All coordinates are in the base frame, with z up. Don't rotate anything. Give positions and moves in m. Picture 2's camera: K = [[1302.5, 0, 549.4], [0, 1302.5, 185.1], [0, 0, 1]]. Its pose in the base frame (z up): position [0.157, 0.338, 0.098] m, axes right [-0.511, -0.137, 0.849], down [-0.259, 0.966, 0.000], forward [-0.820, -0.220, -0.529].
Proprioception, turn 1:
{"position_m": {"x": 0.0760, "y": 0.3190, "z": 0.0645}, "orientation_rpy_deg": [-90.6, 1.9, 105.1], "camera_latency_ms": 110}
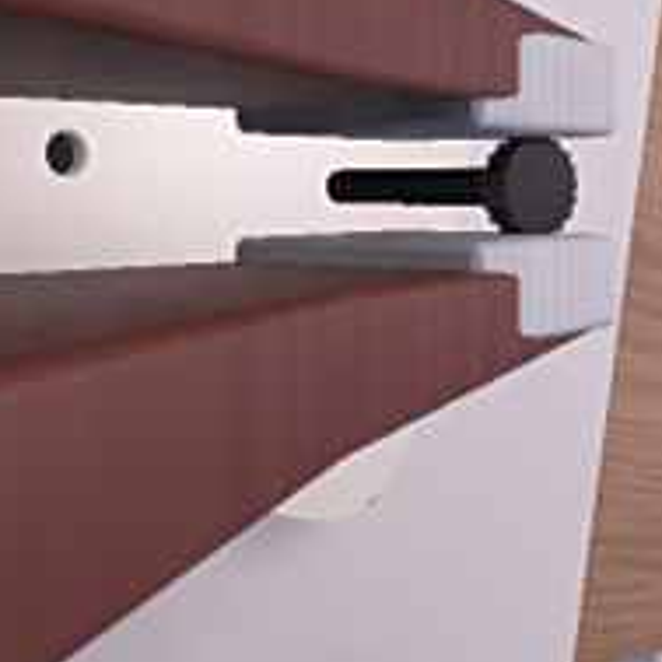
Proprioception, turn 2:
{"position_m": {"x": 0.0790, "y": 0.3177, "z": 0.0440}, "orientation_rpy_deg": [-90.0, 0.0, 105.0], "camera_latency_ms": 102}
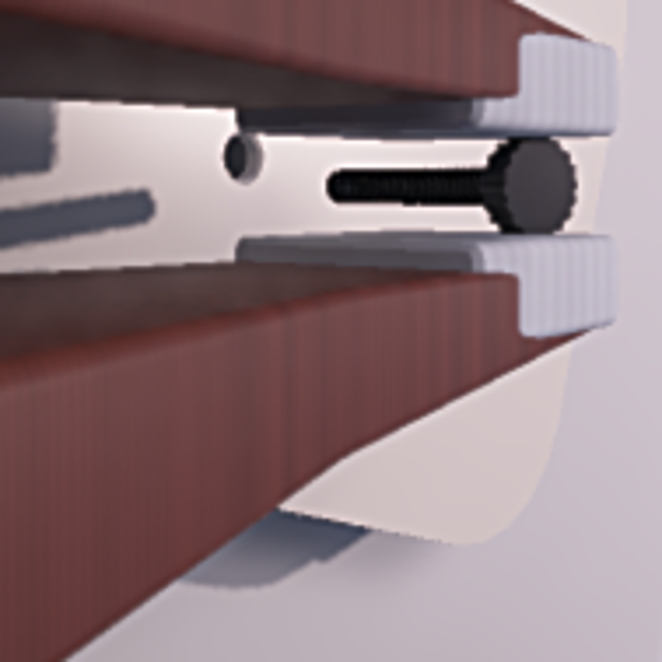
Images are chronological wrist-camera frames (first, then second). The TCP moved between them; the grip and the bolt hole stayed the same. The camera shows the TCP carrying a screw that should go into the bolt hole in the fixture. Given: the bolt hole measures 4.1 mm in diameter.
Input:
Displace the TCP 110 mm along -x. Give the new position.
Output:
{"x": -0.0310, "y": 0.3177, "z": 0.0440}
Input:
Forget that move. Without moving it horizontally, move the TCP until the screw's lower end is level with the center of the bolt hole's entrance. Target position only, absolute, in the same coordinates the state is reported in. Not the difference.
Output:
{"x": 0.0790, "y": 0.3177, "z": 0.0334}
